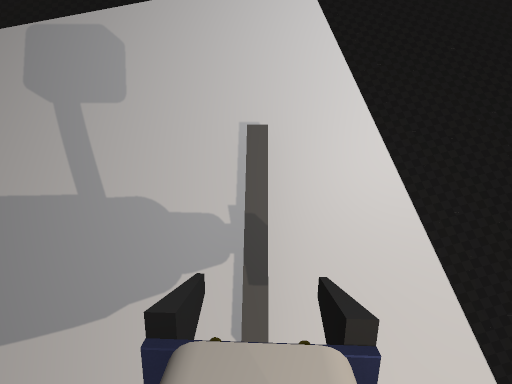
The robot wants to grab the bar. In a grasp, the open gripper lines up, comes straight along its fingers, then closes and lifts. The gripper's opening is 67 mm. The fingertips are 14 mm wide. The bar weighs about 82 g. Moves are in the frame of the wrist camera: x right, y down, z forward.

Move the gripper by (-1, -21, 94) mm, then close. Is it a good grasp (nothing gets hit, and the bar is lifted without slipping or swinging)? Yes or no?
Yes
